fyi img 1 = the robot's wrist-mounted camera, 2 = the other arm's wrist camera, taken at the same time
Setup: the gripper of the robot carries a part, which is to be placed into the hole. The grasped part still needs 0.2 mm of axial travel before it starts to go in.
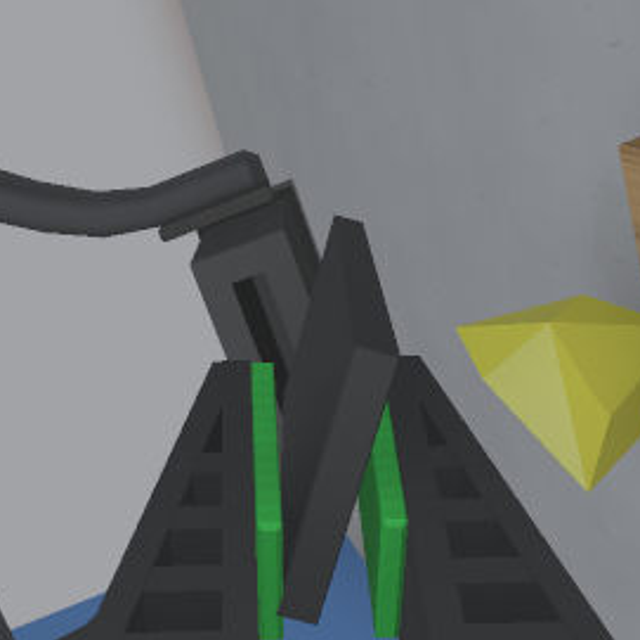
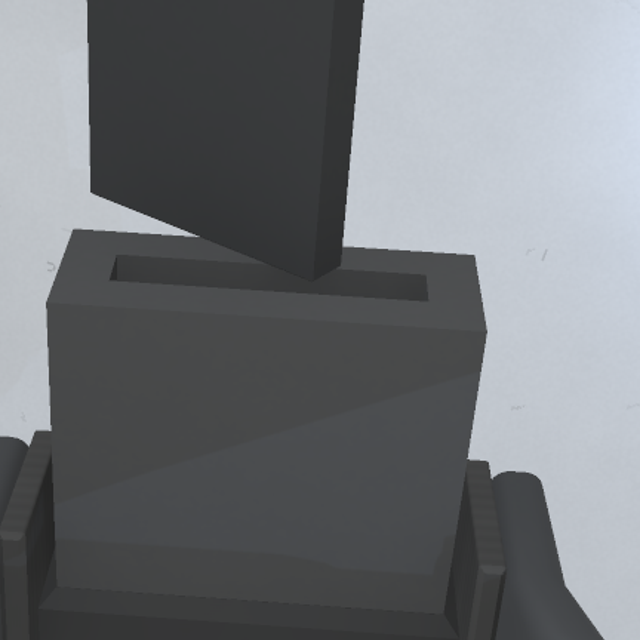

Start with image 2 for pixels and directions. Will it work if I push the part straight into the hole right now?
No. Turn the part 36° counterclockwise, as seen from its back end. Move the part 5.1 mm right and 8.2 mm toward the camera. Then slide it straight in.
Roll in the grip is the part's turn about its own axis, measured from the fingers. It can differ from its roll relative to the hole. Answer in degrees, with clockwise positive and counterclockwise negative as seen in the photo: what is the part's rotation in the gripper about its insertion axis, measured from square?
+16°
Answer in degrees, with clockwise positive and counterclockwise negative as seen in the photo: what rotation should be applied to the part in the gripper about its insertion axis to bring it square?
-16°
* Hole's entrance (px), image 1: [281, 365]
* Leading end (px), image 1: [322, 308]
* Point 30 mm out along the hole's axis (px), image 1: [277, 433]
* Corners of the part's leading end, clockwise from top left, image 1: [334, 214], [362, 221], [311, 397], [284, 390]
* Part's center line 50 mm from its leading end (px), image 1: [330, 421]
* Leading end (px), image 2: [210, 229]
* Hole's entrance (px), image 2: [269, 277]
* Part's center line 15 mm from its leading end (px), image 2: [216, 59]
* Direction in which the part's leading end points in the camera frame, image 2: [-0.04, 0.83, 0.56]
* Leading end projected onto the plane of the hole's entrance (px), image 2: [210, 231]
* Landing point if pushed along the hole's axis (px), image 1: [322, 308]
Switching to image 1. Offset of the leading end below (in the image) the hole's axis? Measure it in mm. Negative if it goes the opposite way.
-8.0
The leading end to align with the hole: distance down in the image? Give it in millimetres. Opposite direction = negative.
8.0
